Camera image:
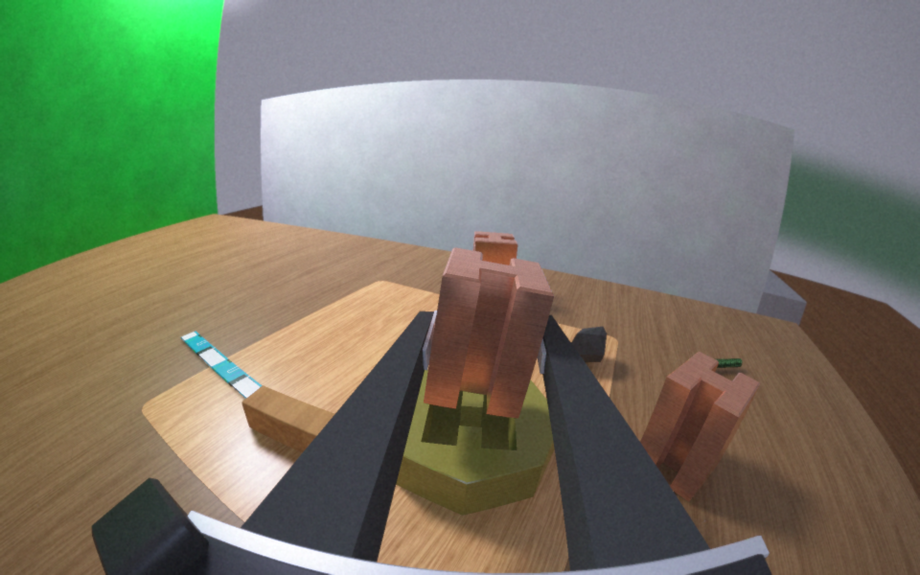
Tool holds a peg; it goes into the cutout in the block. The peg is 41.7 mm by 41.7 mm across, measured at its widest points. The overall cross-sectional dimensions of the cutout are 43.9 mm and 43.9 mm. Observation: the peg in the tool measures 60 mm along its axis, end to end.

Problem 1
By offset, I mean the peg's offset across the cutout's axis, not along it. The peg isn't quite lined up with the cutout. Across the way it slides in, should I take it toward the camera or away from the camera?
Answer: toward

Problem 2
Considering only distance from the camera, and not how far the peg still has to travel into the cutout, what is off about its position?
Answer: It is too far from the camera

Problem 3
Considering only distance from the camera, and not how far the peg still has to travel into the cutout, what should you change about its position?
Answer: Move it closer to the camera

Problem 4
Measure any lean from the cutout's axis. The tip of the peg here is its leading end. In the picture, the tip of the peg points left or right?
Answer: left

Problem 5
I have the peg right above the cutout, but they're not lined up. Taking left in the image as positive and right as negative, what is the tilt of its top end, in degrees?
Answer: -6°

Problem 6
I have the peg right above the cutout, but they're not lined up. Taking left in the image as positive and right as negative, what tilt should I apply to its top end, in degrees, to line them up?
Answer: 6°

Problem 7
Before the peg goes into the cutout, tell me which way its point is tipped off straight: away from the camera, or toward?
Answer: Toward

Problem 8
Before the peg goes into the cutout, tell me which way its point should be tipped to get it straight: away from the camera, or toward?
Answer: Away

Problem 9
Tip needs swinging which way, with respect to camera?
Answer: Away from the camera.

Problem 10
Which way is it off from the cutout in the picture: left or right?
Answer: Left
